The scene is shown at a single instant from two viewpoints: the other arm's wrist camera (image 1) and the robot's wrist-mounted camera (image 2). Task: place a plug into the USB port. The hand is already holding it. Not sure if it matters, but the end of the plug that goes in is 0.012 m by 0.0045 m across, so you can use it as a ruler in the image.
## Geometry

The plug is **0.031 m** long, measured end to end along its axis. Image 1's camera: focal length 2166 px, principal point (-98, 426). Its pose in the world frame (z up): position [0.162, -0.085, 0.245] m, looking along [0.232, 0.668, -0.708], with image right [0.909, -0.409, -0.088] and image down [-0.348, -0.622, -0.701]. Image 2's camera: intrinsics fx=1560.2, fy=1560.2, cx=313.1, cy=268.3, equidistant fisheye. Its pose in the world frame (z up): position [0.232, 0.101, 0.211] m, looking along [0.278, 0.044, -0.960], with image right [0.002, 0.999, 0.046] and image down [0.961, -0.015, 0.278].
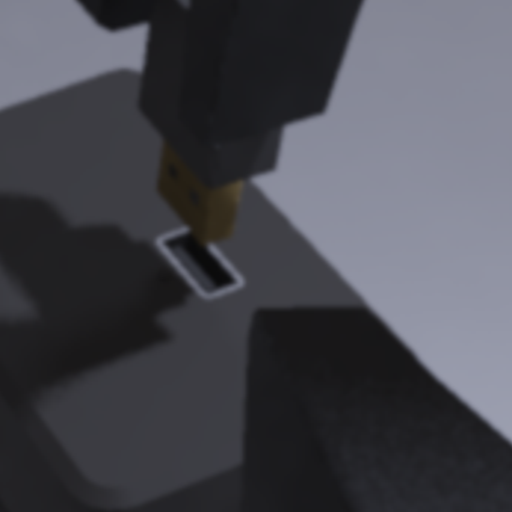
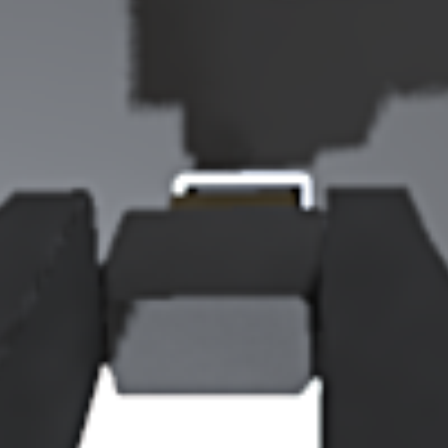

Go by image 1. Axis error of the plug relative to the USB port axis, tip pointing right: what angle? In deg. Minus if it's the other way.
-7
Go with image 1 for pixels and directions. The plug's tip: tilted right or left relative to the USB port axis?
left
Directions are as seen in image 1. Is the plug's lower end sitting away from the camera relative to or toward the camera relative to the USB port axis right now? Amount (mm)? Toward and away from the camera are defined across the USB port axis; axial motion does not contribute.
toward, 1.5 mm
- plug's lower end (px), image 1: (193, 214)
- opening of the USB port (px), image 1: (199, 261)
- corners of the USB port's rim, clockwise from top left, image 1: (159, 241), (192, 228), (240, 283), (207, 296)
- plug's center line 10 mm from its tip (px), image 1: (203, 152)
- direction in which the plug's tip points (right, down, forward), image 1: [-0.03, 0.69, 0.72]
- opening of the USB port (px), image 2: (243, 204)
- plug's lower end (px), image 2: (234, 213)
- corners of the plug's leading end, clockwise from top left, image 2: (170, 191), (296, 190), (297, 234), (173, 235)
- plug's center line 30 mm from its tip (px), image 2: (209, 342)
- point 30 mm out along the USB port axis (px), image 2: (244, 290)
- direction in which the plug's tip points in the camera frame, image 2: [0.02, -0.37, 0.93]
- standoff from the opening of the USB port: 9.3 mm
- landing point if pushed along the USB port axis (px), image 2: (234, 190)
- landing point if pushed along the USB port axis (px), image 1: (193, 269)
